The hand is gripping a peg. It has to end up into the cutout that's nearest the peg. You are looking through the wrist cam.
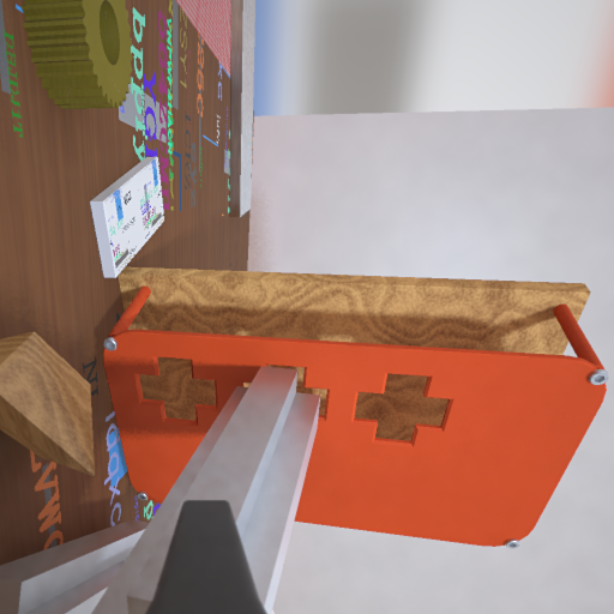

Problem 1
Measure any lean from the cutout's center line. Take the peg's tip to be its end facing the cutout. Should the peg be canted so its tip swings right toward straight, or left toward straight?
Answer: Left
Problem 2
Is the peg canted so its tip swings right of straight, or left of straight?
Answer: Right
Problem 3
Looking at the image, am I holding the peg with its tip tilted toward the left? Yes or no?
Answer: No
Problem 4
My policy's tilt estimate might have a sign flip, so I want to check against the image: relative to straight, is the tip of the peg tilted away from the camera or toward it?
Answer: The tip is tilted away from the camera.
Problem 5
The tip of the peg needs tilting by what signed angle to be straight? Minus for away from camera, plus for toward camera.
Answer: +13°
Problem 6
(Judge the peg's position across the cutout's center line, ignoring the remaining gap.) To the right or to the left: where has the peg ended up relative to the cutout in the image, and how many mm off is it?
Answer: To the left, 2.1 mm
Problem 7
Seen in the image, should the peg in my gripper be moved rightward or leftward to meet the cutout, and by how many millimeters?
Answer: Rightward, 2.1 mm
